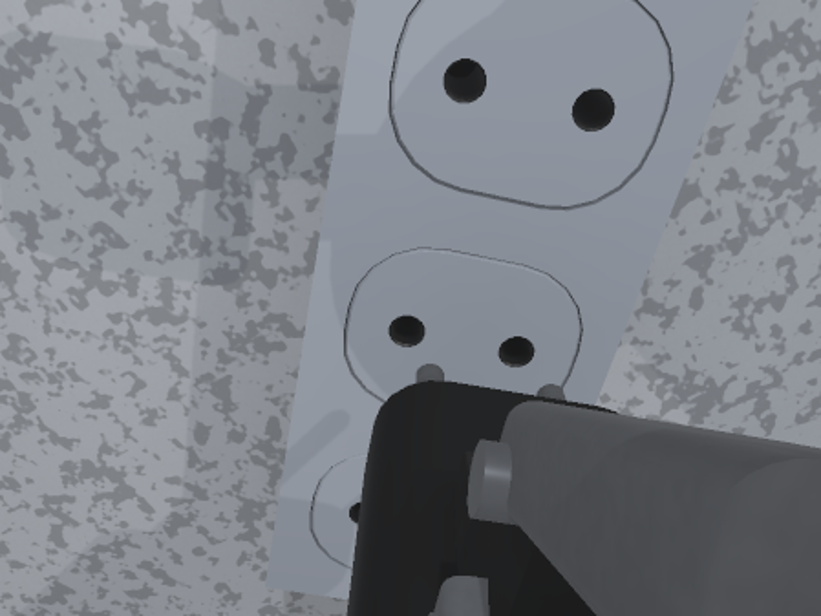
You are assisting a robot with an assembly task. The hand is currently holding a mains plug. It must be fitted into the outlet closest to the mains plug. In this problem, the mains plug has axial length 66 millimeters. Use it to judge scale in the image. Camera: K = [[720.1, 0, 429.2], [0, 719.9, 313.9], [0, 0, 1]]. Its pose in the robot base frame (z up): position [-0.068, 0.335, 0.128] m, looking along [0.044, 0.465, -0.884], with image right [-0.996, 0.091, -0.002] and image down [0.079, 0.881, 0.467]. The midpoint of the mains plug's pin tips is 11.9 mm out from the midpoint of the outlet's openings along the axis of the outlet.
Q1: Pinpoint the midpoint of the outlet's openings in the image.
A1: [462, 341]
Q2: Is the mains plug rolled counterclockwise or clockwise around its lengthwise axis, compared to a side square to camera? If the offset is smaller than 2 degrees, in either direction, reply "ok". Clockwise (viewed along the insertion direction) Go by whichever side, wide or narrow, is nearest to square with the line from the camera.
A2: clockwise
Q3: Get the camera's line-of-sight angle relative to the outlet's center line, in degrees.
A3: 30 degrees
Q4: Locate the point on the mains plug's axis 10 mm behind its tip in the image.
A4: [495, 422]
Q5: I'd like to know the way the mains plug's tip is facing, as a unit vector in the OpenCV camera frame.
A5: [0.00, -0.47, 0.88]
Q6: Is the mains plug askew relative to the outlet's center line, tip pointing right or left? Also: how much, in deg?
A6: 0 degrees
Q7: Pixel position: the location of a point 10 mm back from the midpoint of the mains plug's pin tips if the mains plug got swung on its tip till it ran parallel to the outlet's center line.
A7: [495, 422]
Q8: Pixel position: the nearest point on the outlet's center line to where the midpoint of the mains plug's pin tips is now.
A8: [465, 380]
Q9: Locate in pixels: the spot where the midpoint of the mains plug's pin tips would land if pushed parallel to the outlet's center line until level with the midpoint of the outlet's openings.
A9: [485, 345]
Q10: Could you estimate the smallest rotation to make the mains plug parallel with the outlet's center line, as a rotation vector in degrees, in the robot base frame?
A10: [0, 0, 0]
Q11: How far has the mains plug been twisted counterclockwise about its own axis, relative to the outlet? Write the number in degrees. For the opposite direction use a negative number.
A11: 1
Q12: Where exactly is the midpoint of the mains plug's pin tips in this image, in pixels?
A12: [490, 384]
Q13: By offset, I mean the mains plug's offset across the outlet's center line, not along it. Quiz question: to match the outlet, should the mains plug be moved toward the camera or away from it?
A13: Toward it
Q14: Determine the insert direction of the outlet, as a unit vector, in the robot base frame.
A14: [0.00, 0.00, -1.00]
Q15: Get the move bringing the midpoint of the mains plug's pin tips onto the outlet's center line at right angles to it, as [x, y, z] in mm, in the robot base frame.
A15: [3.8, -1.0, 0.0]
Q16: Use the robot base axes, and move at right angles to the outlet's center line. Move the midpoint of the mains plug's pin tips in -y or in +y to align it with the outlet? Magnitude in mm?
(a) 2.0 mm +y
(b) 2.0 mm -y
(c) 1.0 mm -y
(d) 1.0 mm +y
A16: c
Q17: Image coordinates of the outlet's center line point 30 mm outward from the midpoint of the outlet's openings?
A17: [470, 455]
